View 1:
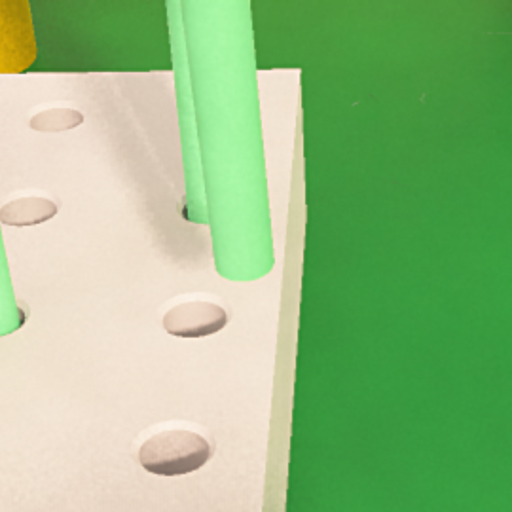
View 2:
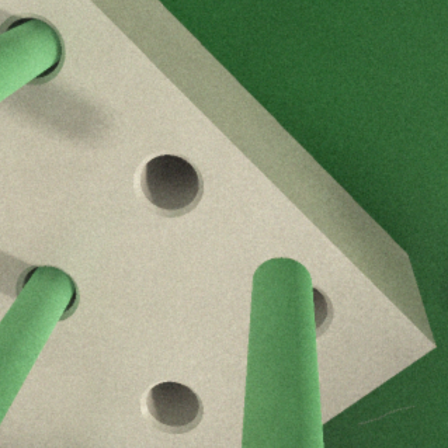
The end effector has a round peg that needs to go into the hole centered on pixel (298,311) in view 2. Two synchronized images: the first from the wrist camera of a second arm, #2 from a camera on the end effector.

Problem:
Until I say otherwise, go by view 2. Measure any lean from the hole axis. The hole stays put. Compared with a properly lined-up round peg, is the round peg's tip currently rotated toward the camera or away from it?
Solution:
The tip is rotated 3.5° toward the camera.
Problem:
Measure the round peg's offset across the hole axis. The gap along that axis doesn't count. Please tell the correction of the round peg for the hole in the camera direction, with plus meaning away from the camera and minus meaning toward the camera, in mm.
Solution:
+20 mm
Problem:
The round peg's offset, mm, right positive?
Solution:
-3 mm
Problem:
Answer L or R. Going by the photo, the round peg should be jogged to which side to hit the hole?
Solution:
R
